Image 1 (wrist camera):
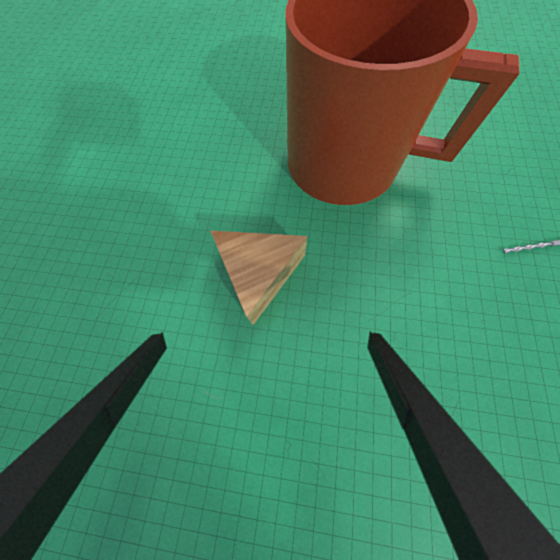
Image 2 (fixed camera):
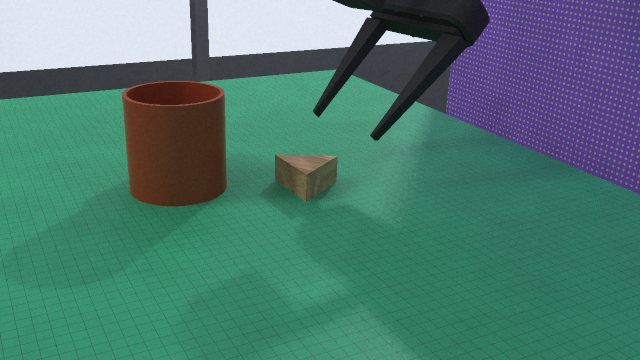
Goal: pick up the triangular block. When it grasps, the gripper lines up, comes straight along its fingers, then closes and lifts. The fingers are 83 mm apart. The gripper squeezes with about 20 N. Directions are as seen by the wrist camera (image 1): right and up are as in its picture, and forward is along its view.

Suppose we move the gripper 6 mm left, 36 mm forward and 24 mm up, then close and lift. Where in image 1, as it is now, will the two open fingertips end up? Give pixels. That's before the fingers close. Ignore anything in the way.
[184, 280] and [334, 279]

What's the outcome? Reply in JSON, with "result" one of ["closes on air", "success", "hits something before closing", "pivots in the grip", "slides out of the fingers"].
{"result": "slides out of the fingers"}

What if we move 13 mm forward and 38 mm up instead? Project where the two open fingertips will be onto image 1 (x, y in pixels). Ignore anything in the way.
[177, 252] and [358, 249]

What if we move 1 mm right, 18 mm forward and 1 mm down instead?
[183, 333] and [356, 332]

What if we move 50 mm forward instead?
[202, 320] and [339, 319]

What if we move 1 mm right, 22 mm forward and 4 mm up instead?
[186, 322] and [353, 321]
